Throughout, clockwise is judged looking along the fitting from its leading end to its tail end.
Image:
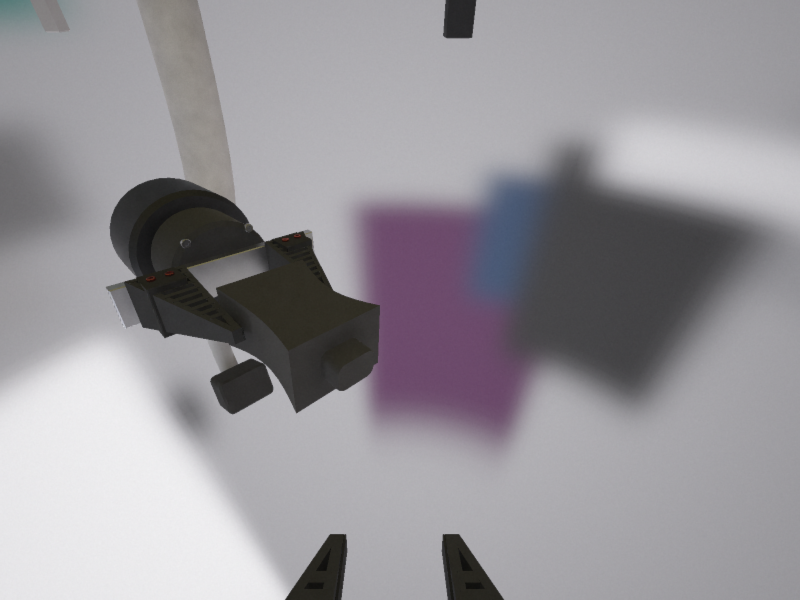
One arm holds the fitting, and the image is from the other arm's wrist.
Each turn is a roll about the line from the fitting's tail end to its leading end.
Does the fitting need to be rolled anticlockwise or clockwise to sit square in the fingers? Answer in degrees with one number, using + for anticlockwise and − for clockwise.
0.8
